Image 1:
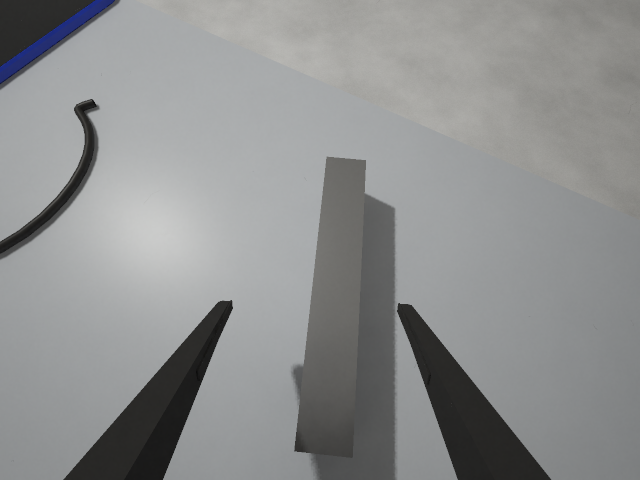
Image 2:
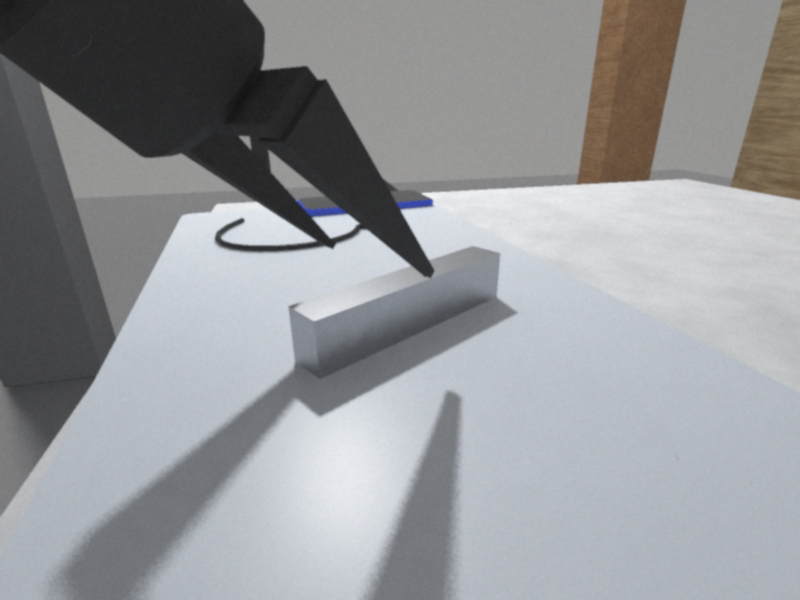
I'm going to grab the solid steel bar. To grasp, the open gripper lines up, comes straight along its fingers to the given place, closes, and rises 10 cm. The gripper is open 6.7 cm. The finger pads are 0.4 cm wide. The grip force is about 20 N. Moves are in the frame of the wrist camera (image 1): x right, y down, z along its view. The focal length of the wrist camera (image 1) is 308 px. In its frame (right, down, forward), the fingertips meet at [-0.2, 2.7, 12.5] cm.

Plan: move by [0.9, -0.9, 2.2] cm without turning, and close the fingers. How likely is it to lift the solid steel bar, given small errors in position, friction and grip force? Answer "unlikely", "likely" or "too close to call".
likely

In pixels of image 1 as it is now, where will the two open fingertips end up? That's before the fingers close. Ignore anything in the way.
[265, 275] and [405, 278]

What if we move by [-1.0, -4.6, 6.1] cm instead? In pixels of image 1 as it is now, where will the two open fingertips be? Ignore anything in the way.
[245, 206] and [355, 208]

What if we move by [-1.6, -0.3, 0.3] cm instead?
[197, 295] and [358, 298]

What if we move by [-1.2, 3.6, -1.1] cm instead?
[191, 408] and [372, 410]

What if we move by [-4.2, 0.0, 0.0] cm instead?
[128, 305] and [293, 308]
